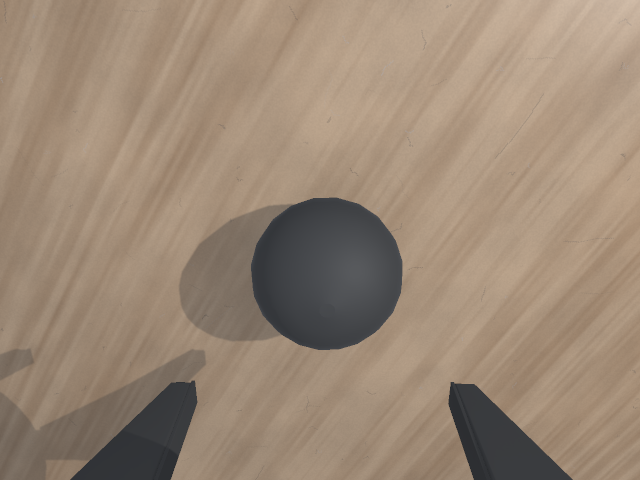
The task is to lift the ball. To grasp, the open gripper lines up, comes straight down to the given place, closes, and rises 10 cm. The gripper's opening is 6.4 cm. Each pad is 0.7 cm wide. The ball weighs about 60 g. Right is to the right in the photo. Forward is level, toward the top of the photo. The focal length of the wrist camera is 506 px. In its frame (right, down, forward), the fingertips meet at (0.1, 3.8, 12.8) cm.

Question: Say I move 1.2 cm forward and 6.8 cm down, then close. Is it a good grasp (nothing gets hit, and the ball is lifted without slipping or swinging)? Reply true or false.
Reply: true

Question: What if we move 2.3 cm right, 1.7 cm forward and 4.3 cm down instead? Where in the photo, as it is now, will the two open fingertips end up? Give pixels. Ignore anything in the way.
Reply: (293, 261) and (494, 262)

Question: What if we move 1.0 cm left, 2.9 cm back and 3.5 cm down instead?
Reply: (198, 395) and (387, 396)
